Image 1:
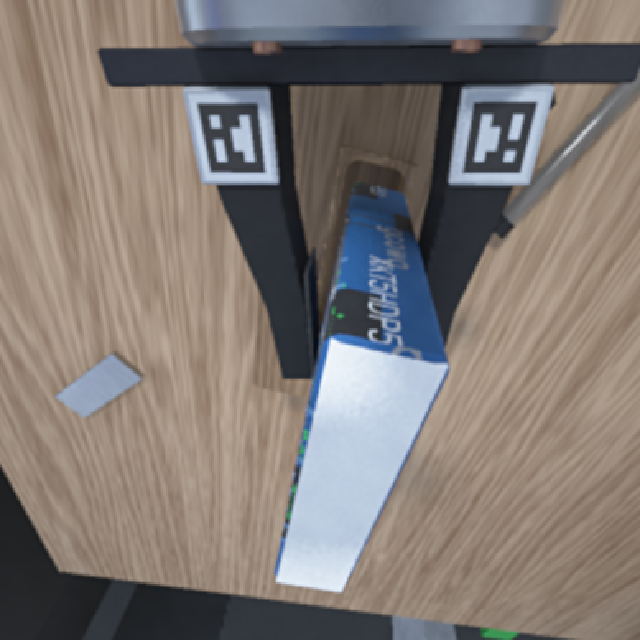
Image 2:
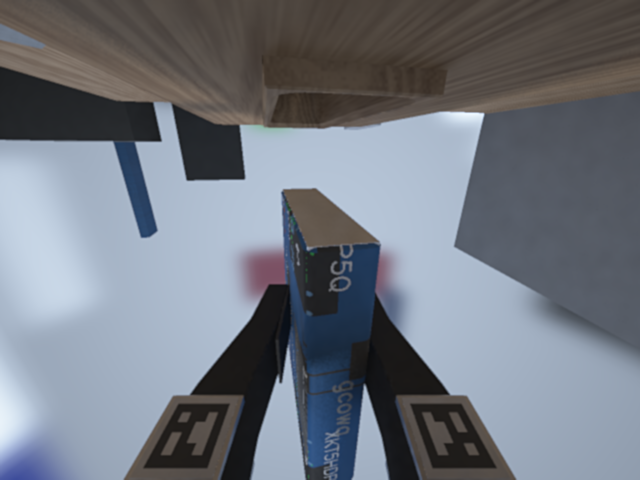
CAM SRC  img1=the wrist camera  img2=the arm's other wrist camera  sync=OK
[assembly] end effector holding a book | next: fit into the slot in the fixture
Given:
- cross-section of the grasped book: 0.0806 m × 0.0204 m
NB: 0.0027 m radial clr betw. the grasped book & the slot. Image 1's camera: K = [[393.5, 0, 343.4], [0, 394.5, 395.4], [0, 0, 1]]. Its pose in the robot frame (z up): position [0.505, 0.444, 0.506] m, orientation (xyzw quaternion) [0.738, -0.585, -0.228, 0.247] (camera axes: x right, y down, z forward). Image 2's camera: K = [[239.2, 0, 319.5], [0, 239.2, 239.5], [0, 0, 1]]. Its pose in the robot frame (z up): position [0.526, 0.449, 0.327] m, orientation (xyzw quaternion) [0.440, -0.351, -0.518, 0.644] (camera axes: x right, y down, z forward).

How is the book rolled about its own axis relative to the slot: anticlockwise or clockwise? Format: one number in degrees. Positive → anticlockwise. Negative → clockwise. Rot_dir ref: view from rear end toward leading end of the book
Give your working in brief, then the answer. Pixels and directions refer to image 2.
Across its leading end, its midline runs from (290, 207) to (336, 205)
Matched to the slot, that would run from (290, 207) to (336, 205)
So it's rolled about 0°
Answer: 0
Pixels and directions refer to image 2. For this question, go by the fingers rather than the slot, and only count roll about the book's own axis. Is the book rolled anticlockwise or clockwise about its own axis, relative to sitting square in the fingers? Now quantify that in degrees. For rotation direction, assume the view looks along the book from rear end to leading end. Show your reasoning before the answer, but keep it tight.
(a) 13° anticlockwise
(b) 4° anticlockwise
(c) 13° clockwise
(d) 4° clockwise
Across its leading end, its midline runs from (290, 207) to (336, 205)
Square in the fingers, that would run from (290, 205) to (337, 206)
So it's rolled about 13° clockwise
Answer: c
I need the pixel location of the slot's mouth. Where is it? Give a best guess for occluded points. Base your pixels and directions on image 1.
(355, 265)
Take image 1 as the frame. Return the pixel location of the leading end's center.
(354, 290)
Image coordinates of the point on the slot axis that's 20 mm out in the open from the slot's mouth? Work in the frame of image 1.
(353, 281)
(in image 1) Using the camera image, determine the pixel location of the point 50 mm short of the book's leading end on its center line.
(349, 356)
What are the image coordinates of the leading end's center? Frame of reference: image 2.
(313, 206)
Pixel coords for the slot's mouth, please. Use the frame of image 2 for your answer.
(311, 119)
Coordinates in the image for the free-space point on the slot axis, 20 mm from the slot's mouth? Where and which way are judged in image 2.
(311, 178)
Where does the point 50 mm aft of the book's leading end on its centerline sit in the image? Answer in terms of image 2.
(313, 310)
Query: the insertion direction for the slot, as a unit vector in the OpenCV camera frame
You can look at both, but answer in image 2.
[0.00, -0.93, -0.37]
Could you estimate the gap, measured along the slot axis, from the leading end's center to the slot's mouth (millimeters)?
30.5 mm
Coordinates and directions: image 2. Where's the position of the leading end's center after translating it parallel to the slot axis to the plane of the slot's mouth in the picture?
(313, 119)
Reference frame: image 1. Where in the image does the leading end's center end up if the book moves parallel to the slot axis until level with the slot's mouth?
(356, 263)
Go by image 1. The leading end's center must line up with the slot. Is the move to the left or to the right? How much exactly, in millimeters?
left, 0.7 mm
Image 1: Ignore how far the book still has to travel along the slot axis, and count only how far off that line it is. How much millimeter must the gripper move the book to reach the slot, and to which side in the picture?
0.7 mm to the left
